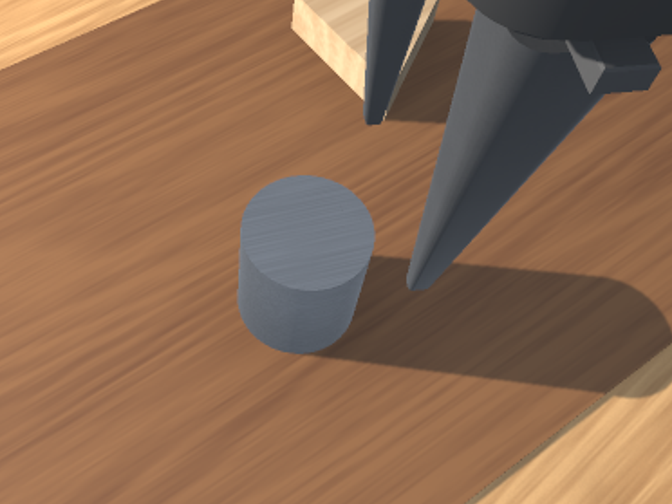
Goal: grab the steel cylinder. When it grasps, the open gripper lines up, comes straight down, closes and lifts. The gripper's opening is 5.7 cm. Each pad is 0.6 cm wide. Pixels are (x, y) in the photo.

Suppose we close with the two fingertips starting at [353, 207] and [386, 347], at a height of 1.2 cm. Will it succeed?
No
